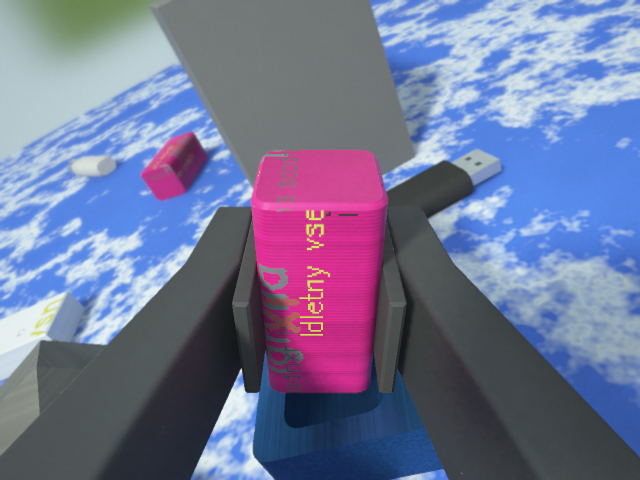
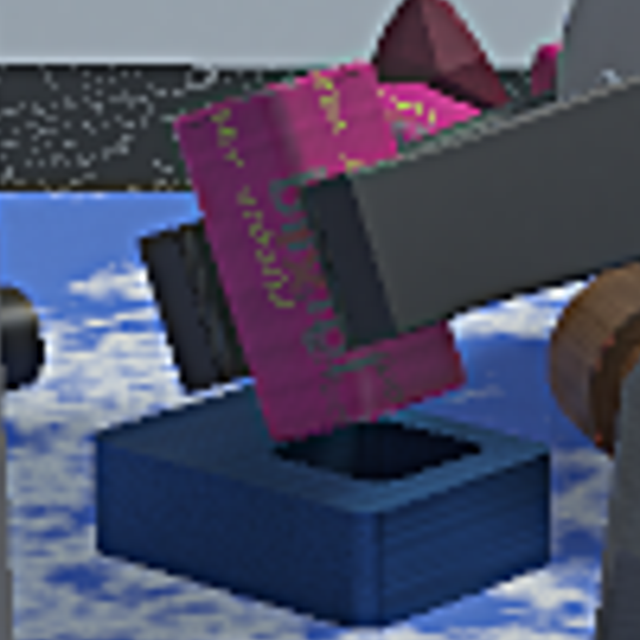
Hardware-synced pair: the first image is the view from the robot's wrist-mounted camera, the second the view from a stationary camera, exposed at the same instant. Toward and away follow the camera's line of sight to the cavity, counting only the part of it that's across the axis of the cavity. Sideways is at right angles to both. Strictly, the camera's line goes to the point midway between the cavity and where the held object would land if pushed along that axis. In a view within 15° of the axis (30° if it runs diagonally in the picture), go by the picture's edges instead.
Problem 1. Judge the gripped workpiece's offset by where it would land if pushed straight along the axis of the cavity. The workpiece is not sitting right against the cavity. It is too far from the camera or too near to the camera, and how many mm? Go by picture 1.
Too far from the camera, by 1.8 mm.

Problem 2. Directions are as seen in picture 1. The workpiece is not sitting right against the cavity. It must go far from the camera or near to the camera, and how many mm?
Near to the camera, by 1.8 mm.

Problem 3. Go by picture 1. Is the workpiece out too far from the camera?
Yes

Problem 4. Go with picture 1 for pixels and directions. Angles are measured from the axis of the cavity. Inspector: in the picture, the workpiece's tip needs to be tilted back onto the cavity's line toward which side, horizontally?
Right

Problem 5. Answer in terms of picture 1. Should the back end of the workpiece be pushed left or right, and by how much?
Left, 20°
